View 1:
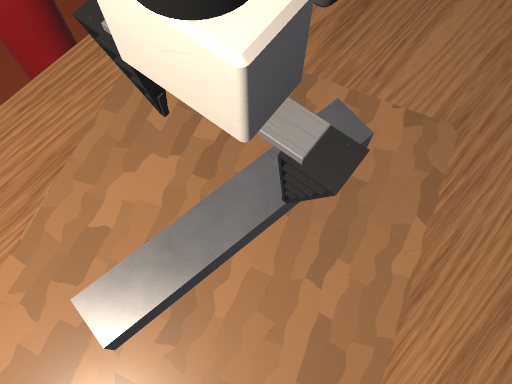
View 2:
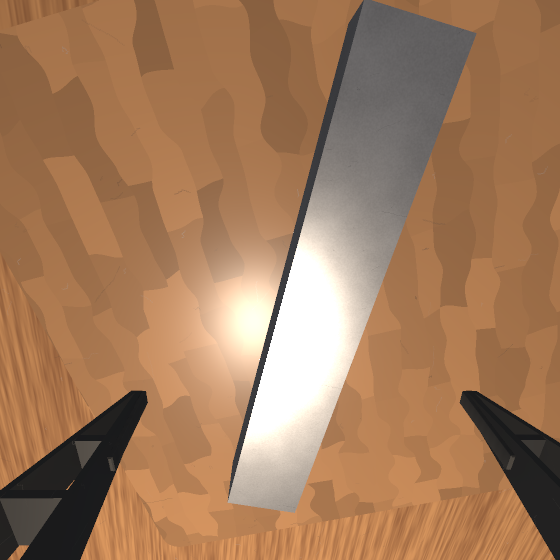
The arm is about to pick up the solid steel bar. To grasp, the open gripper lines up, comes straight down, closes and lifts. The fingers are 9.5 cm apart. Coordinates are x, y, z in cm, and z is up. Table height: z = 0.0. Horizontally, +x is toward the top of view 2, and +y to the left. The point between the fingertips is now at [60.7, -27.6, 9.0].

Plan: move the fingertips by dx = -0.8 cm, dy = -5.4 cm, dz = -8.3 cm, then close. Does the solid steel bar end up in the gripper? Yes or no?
No

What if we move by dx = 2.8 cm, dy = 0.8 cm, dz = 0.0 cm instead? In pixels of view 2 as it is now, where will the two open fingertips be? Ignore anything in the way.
[102, 313] and [450, 315]

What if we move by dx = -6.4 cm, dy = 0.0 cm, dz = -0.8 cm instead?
[177, 514] and [419, 512]

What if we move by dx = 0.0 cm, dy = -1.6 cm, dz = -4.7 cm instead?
[221, 320] and [442, 321]

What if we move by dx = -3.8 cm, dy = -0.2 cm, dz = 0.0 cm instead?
[169, 486] and [445, 485]

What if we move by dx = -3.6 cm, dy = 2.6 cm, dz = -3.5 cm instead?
[125, 408] and [346, 408]

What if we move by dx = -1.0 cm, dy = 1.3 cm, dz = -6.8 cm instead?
[170, 319] and [362, 320]

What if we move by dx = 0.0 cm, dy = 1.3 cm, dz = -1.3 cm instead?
[122, 371] and [405, 371]

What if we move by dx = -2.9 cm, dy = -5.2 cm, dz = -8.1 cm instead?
[300, 337] and [472, 338]
